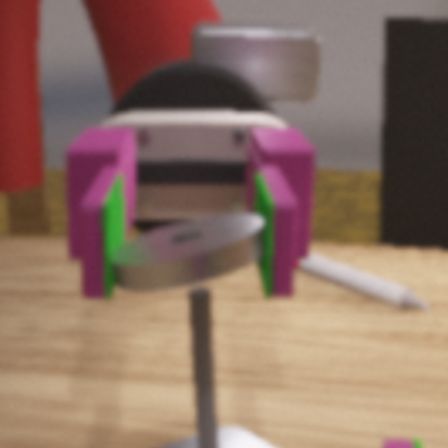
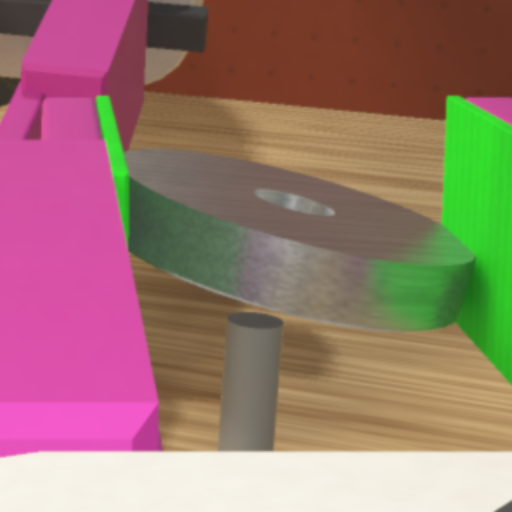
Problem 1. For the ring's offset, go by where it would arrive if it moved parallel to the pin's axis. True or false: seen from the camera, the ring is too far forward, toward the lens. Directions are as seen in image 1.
False

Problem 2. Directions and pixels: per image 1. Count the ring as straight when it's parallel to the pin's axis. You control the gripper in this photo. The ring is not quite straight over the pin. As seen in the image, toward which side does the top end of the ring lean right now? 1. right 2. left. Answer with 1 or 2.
2

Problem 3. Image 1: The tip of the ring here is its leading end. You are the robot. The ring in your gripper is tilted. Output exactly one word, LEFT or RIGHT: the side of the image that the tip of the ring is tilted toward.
RIGHT

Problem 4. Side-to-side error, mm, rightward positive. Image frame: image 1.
-1.7 mm

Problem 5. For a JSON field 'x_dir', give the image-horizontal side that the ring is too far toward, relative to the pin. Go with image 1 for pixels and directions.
left

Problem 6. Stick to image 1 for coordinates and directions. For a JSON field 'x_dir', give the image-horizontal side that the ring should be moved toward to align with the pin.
right
